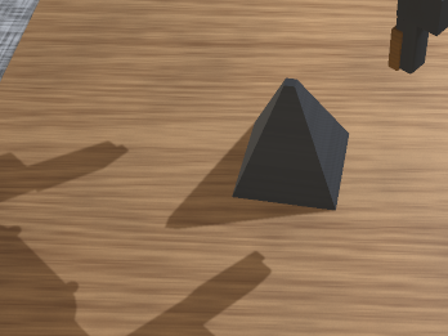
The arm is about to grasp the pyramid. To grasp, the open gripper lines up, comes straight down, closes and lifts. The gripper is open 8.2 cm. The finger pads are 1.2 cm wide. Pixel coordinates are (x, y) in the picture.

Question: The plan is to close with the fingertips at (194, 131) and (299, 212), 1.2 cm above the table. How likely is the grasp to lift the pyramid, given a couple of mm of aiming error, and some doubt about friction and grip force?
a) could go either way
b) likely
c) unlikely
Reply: c
